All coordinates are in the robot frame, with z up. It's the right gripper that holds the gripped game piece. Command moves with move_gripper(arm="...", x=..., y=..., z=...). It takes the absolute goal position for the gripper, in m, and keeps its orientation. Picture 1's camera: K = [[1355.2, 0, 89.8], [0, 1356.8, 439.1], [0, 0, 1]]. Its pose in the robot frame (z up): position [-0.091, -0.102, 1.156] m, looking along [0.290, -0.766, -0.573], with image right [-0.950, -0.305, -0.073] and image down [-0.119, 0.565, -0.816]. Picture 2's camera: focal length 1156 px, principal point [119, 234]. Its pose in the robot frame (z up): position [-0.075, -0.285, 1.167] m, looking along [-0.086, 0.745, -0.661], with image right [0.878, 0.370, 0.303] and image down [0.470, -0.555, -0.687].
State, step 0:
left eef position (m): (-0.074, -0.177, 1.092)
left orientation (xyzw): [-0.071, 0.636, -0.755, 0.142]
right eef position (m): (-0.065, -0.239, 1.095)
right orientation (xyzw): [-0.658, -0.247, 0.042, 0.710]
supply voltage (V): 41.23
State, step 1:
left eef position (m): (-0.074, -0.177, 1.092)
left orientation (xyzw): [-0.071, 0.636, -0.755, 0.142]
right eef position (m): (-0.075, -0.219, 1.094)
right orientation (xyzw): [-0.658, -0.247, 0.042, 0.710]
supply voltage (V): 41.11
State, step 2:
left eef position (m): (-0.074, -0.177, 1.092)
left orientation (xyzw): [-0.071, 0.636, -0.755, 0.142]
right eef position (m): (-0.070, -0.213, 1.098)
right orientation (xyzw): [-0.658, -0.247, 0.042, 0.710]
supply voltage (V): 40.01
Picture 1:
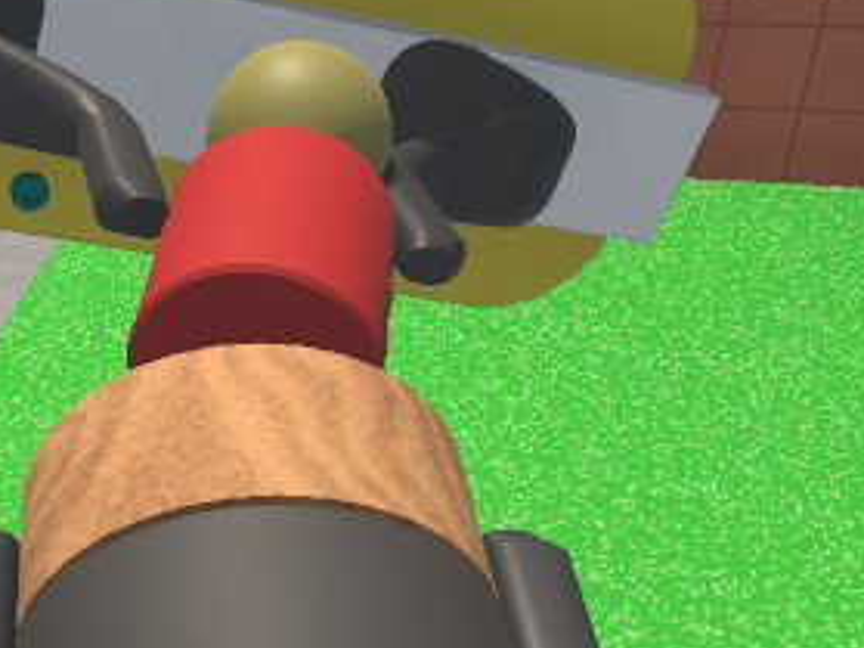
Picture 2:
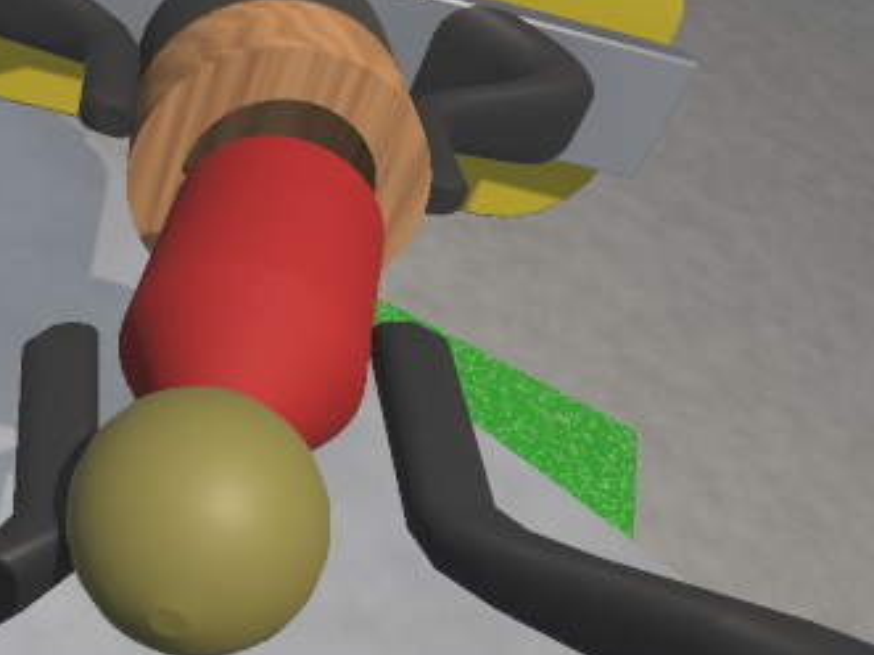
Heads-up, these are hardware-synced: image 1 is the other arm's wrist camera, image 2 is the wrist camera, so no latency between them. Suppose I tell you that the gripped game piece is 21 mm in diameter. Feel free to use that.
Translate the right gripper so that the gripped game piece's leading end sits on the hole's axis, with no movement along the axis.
move_gripper(arm="right", x=-0.068, y=-0.213, z=1.096)
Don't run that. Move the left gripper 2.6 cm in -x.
move_gripper(arm="left", x=-0.100, y=-0.177, z=1.092)
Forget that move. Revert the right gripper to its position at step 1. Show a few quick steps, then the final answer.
Now at (-0.070, -0.213, 1.098)
Move by (-0.005, -0.006, -0.004)
x: -0.070 - 0.005 = -0.075
y: -0.213 - 0.006 = -0.219
z: 1.098 - 0.004 = 1.094
Answer: move_gripper(arm="right", x=-0.075, y=-0.219, z=1.094)
